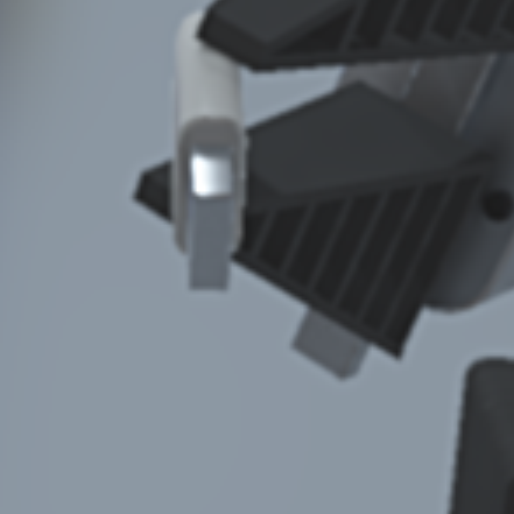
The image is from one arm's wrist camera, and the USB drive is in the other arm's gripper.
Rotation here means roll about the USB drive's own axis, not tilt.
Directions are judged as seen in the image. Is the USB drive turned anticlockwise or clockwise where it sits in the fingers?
anticlockwise

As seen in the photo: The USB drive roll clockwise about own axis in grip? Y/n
no
